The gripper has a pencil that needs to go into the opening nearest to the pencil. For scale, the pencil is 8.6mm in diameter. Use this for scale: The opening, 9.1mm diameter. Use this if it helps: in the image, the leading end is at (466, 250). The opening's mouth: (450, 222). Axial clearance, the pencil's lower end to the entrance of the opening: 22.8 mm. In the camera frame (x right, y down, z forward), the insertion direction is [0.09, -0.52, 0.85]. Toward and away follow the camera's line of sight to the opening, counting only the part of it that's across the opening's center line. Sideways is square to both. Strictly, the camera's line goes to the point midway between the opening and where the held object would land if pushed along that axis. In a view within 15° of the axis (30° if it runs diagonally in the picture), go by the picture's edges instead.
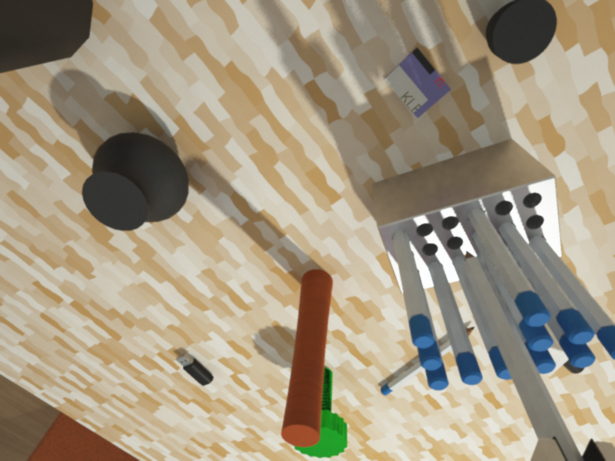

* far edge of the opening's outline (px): (453, 229)
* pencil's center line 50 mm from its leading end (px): (501, 325)
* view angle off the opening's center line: 34 deg
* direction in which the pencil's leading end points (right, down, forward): [0.09, -0.52, 0.85]
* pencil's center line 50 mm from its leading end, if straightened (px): (501, 325)
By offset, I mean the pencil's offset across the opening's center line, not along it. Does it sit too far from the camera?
Yes.
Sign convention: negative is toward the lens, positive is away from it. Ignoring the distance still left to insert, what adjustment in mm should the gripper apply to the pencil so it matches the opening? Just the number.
-3.9
